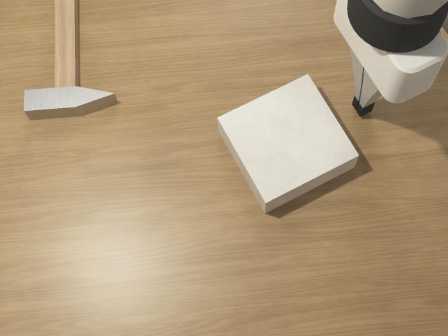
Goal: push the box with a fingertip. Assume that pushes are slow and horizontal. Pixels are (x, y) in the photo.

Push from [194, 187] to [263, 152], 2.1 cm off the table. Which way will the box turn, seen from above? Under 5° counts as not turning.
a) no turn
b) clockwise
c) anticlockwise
a
